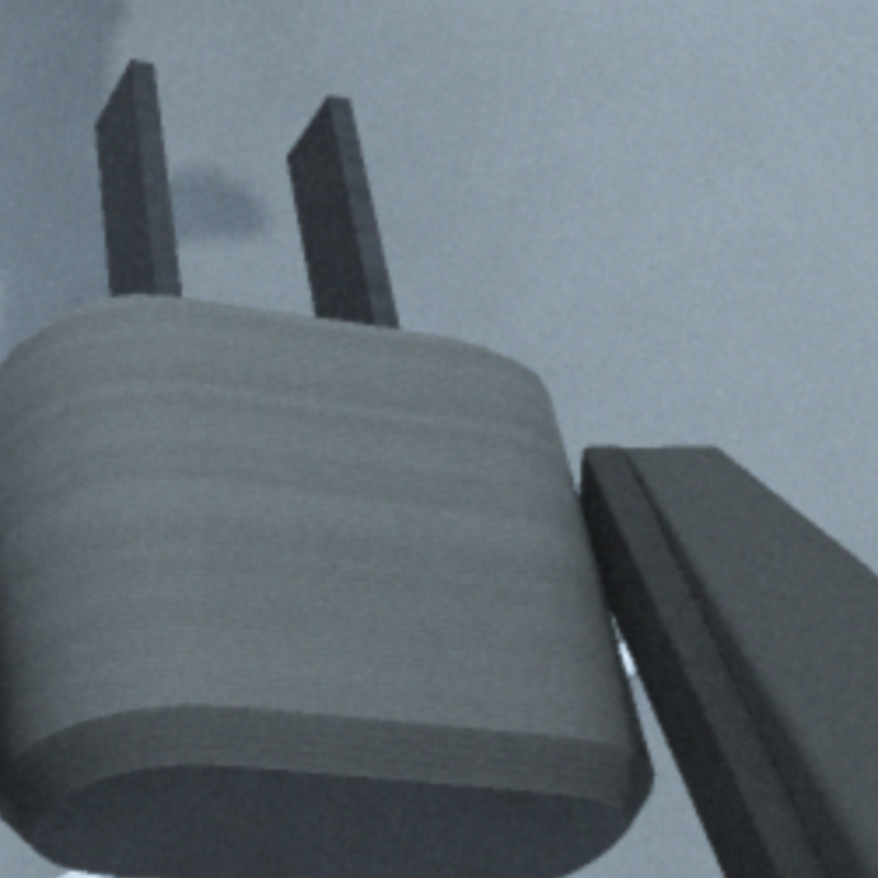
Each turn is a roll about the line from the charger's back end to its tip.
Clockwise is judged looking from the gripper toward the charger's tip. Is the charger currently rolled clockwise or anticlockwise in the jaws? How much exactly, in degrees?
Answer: 19° clockwise

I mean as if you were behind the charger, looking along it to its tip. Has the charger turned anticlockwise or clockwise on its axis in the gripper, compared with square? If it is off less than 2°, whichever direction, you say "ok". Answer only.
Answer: Clockwise

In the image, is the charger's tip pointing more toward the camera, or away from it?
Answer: Away

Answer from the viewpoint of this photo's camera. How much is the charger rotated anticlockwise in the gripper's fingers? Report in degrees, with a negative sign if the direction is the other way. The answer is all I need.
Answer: -19

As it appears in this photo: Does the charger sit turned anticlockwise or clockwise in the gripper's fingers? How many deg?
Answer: 19° clockwise
